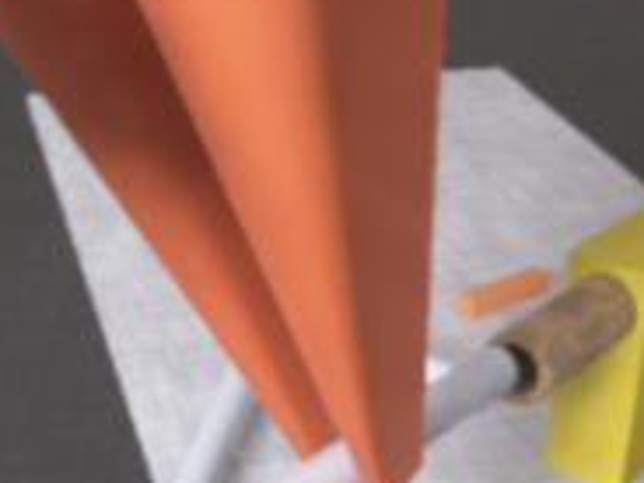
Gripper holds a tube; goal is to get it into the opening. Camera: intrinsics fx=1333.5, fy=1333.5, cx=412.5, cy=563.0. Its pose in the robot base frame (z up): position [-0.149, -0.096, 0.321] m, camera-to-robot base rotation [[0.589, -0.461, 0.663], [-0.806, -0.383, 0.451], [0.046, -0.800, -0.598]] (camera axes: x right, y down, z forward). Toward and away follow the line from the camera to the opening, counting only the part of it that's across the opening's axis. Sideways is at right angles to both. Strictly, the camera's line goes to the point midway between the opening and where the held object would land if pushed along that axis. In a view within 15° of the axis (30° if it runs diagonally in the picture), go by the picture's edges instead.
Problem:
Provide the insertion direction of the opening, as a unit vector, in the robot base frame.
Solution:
[1.00, 0.00, 0.00]
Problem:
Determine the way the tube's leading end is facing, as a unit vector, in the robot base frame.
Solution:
[1.00, 0.00, 0.00]
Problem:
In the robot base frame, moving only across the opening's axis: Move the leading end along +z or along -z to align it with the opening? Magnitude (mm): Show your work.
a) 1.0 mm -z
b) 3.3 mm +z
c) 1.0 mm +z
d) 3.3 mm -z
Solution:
Move toward the bottom of the picture ≈ 2.2 mm, along [0.00, -0.73, -0.69]
Move to the far side ≈ 2.5 mm, along [0.00, 0.69, -0.73]
z: 2.2 × -0.69 + 2.5 × -0.73 = -3.3 mm
Answer: d
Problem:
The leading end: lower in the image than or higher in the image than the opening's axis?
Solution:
Higher
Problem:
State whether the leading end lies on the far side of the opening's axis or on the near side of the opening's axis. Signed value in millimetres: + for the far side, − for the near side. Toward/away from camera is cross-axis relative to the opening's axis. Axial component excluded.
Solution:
-2.5
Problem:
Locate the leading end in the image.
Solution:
[496, 368]
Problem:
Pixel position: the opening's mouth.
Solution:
[514, 369]
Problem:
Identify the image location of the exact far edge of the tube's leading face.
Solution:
[481, 379]
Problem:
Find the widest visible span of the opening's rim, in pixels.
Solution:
54 px
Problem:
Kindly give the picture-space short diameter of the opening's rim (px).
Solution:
41 px
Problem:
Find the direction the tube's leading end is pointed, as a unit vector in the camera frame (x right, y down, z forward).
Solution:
[0.59, -0.46, 0.66]
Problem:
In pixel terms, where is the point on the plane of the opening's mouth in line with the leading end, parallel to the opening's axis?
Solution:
[516, 355]
